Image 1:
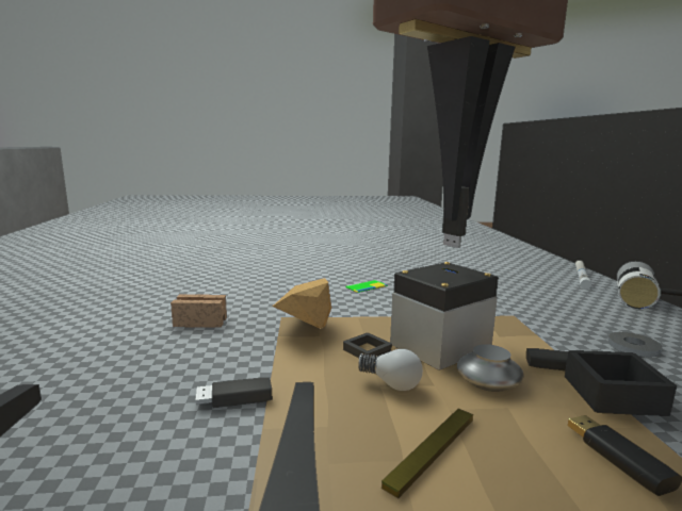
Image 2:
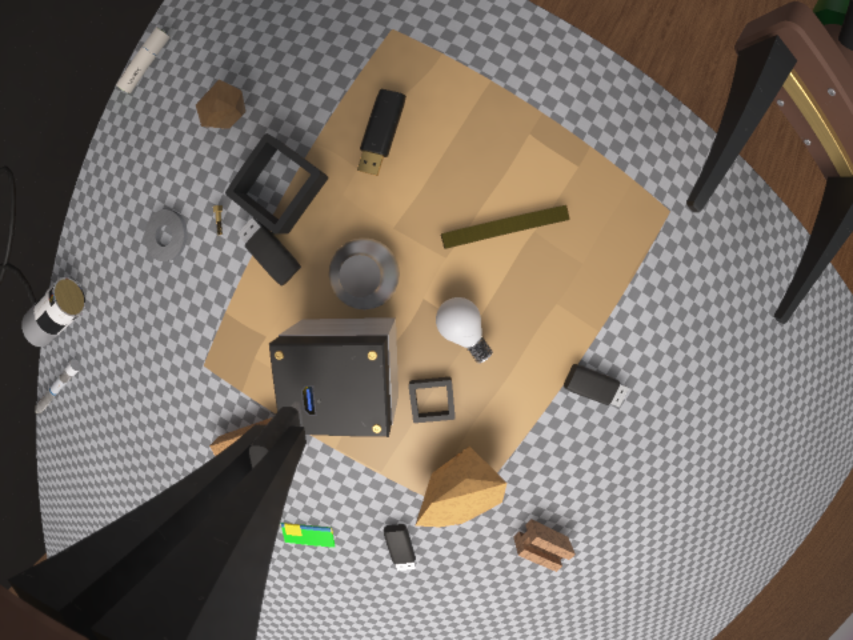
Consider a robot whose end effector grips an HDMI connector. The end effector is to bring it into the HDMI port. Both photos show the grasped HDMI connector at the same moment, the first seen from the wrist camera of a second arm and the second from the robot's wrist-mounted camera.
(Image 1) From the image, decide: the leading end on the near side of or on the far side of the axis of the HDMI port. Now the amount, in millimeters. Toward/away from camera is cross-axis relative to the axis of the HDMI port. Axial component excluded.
0.0 mm
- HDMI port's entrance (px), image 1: [450, 270]
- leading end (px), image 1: [452, 246]
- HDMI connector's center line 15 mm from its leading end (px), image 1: [454, 226]
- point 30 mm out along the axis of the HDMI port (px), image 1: [453, 230]
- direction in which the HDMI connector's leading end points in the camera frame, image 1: [-0.01, 0.97, 0.25]
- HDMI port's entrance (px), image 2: [308, 400]
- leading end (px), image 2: [297, 416]
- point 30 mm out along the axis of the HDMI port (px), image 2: [289, 427]
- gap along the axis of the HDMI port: 18.4 mm
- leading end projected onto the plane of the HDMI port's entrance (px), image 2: [308, 400]
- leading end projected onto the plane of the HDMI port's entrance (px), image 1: [450, 270]
